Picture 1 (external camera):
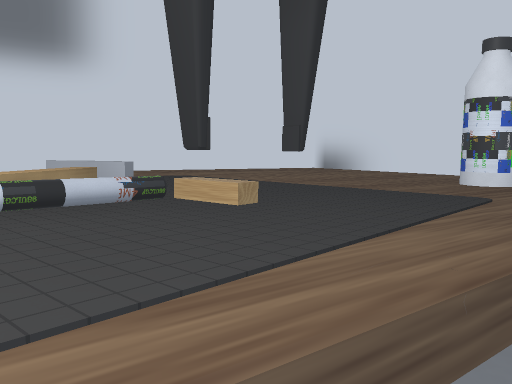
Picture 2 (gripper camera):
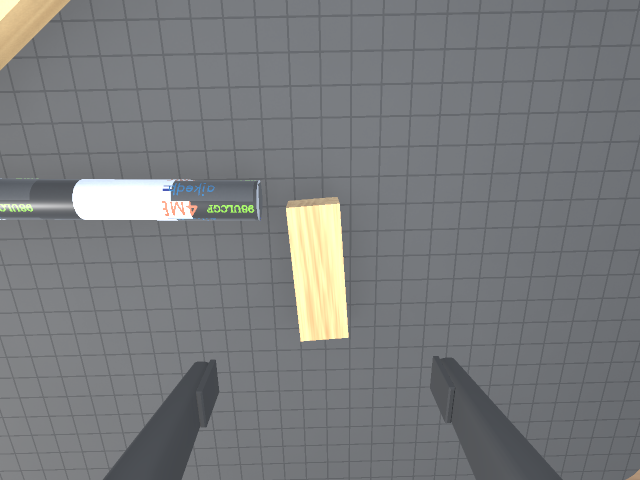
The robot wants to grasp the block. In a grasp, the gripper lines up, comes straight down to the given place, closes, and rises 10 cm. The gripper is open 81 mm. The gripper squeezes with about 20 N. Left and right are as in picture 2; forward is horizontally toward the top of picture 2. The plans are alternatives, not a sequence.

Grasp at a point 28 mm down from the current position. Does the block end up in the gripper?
Yes.

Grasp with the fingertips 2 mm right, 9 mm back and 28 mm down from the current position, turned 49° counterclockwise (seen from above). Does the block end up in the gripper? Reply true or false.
false

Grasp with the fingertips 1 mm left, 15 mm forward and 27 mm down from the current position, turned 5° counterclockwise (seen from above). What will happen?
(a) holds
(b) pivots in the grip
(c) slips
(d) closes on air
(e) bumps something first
a

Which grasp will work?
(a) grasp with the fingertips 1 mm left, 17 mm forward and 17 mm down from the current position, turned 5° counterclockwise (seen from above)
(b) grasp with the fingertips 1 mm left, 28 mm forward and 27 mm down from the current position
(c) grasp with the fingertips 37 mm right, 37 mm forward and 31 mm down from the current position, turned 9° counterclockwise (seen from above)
(b)

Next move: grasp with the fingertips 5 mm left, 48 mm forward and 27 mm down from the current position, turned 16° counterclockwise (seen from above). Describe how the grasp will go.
It's held firmly, and lifts cleanly.

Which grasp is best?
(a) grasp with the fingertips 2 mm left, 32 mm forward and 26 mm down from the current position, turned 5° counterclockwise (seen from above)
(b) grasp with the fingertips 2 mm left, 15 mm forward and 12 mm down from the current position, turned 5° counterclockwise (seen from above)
(a)
